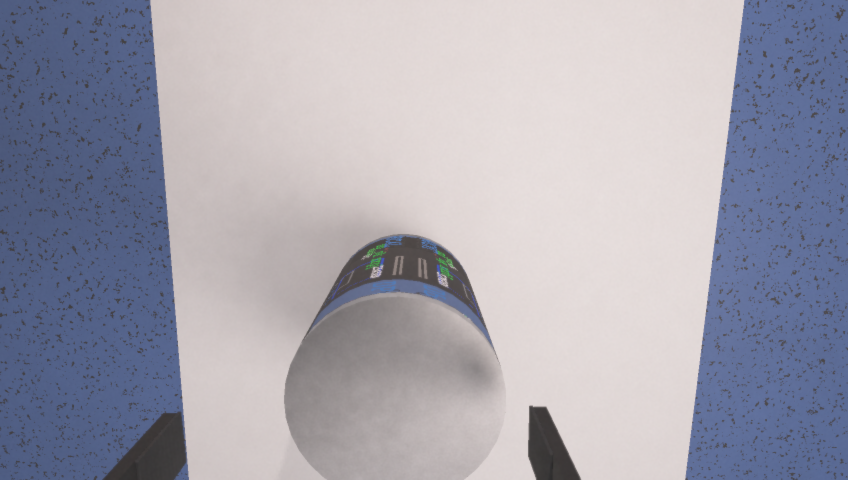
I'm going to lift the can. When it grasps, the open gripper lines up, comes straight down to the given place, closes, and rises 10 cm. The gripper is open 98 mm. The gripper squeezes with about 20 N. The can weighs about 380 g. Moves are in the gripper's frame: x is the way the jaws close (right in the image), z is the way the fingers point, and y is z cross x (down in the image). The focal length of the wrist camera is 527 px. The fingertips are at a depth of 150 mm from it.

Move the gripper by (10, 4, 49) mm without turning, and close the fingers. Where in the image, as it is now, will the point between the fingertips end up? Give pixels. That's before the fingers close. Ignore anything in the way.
(396, 370)

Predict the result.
It's held firmly, and lifts cleanly.
